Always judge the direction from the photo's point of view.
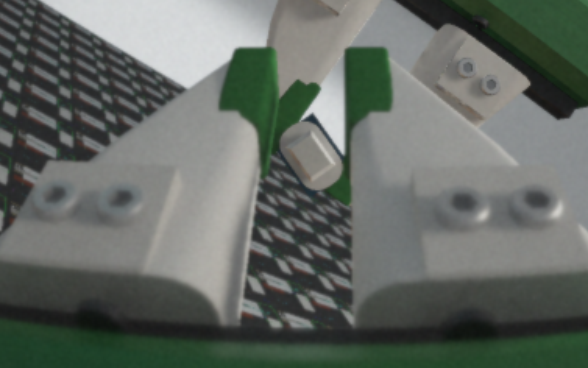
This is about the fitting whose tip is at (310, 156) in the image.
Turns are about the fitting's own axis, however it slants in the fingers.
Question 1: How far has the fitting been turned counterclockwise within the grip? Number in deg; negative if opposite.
-19

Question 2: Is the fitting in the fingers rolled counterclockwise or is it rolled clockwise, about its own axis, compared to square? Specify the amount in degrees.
19° clockwise
